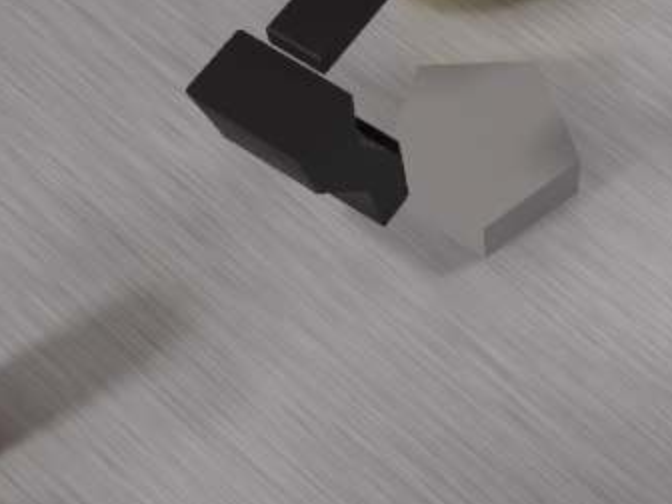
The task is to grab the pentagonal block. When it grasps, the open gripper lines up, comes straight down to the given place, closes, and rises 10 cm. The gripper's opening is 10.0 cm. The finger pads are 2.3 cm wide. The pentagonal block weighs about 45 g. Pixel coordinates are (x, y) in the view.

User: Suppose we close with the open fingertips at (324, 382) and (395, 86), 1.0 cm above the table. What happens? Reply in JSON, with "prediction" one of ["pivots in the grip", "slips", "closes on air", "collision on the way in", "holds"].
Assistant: {"prediction": "collision on the way in"}
